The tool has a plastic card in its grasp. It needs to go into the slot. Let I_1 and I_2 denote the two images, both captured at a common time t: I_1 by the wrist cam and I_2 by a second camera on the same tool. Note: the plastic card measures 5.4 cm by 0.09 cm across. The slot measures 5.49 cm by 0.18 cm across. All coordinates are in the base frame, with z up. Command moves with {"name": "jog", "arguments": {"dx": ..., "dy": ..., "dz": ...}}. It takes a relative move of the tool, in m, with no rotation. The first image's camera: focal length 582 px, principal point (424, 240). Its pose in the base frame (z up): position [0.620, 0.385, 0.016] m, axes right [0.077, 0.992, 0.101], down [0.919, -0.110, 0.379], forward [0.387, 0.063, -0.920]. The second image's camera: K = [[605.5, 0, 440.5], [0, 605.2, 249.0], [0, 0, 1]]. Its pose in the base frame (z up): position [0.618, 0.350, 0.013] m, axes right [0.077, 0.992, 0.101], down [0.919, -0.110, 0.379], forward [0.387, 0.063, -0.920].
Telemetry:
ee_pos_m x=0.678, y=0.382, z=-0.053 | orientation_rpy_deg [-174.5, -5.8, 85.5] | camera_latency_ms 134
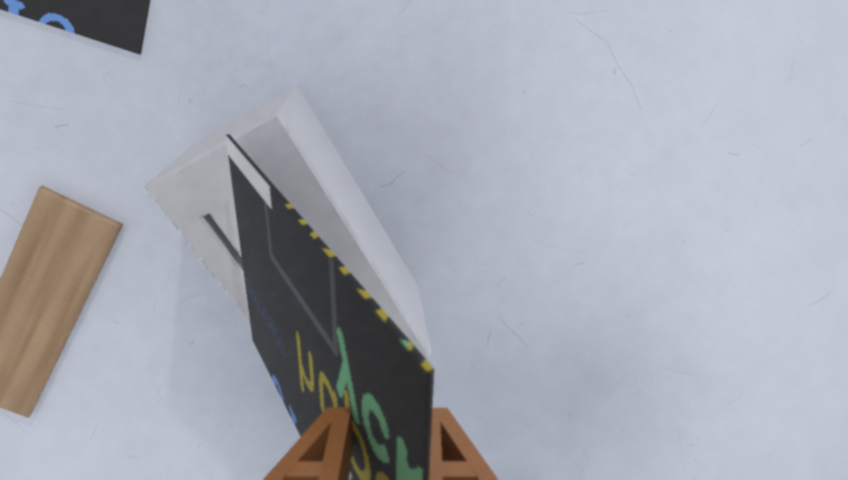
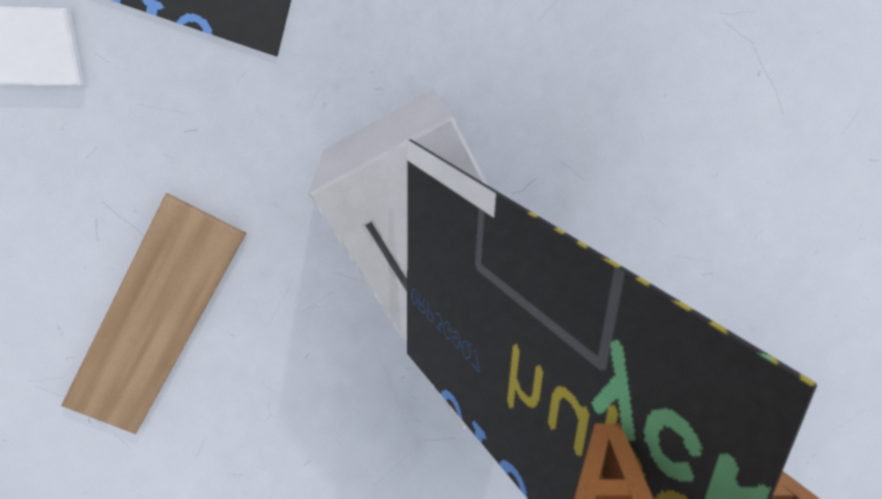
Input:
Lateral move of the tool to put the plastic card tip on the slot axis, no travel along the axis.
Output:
{"name": "jog", "arguments": {"dx": 0.019, "dy": 0.002, "dz": 0.000}}
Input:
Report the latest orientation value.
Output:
[-174.5, -5.8, 85.5]
